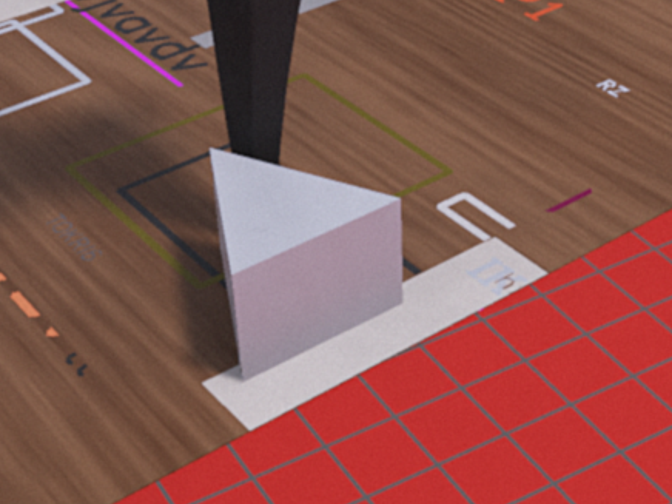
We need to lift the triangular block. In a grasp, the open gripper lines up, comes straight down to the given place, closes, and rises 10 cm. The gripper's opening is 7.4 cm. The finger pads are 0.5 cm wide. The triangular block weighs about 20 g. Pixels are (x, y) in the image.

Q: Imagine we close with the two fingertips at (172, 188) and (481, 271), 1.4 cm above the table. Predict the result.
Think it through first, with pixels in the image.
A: Way in: clear.
The fingers overlap it by 1.3 cm from their tips.
Width at the pads: 4.4 cm
Once gripped, the pads press on it head-on.
Weight: about 20 g
Center of mass: (284, 258), 1.2 cm horizontally from the middle of where it's gripped
The pads can hold that.
Answer: It's held firmly, and lifts cleanly.
